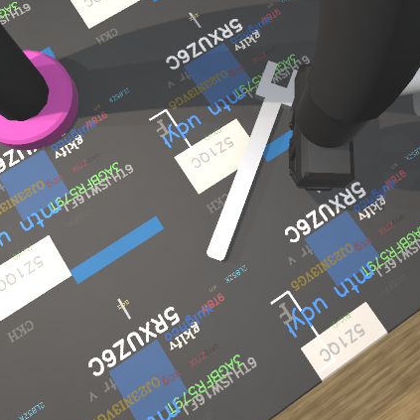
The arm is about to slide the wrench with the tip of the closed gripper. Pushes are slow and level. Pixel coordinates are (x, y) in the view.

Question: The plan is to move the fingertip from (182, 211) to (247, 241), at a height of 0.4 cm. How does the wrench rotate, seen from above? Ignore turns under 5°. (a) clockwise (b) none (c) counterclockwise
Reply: c
